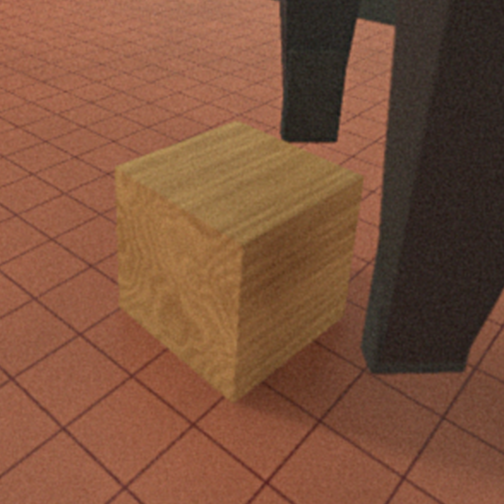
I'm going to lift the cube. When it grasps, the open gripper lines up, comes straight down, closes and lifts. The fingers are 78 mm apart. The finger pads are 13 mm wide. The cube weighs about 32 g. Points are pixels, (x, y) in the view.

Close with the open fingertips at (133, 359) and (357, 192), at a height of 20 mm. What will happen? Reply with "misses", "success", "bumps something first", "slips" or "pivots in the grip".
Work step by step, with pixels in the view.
Way in: clear.
The fingers overlap it by 18 mm from their tips.
Width at the pads: 38 mm
Once gripped, the pads press on it about 5° from head-on.
Weight: about 32 g
Center of mass: (235, 245), 9 mm horizontally from the middle of where it's gripped
The pads can hold that.
Answer: success
